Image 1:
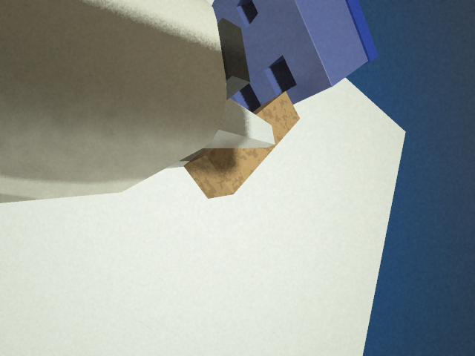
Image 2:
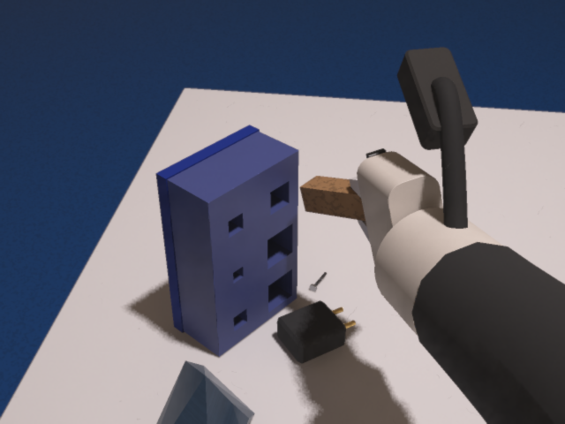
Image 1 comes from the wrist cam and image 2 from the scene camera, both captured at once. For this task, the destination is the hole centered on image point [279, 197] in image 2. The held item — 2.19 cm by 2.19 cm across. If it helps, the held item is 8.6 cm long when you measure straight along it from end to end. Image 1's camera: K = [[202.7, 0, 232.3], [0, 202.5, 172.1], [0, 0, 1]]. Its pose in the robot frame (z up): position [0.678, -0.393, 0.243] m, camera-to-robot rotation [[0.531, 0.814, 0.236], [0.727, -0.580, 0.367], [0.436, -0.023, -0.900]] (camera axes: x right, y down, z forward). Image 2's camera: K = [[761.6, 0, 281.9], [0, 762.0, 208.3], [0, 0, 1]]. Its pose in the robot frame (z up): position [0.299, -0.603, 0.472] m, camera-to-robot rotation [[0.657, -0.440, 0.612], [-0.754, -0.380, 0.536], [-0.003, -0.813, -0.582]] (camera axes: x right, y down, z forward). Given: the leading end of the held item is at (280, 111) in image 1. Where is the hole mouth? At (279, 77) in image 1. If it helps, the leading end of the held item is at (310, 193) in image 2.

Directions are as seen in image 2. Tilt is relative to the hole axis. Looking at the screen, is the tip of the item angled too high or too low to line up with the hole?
Too low
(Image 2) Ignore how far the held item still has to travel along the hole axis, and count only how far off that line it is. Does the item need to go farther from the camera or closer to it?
Closer to the camera, by 16 mm.
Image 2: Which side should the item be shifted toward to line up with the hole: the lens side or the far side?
the lens side
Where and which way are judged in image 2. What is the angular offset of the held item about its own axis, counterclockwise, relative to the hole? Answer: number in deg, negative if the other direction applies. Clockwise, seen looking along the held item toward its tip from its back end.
0
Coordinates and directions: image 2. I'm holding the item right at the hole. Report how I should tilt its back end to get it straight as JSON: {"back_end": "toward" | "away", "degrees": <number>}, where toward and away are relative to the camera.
{"back_end": "away", "degrees": 10}
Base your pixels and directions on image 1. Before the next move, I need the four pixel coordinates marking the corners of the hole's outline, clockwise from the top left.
(264, 70), (282, 54), (296, 84), (277, 96)
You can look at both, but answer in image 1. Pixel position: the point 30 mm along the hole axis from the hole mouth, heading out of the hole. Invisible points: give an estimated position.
(251, 93)
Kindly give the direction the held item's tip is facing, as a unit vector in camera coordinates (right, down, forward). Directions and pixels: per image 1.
[0.56, -0.57, 0.61]
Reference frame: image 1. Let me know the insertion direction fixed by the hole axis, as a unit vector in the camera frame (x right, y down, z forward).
[0.74, -0.56, 0.37]
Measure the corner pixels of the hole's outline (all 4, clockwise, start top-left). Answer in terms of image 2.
(270, 192), (289, 180), (289, 203), (270, 215)
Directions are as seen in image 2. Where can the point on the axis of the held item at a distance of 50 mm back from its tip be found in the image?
(360, 200)
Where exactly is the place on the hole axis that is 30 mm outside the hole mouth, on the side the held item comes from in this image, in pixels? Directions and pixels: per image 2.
(308, 212)
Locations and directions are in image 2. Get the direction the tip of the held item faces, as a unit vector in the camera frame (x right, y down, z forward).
[-0.73, -0.12, 0.67]
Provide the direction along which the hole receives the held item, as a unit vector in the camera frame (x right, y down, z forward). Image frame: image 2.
[-0.74, -0.39, 0.55]
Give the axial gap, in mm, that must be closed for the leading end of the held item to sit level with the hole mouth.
14 mm
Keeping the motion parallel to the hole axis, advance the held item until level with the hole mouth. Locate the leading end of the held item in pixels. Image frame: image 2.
(297, 186)
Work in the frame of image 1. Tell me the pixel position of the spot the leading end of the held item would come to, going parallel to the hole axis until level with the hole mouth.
(292, 103)
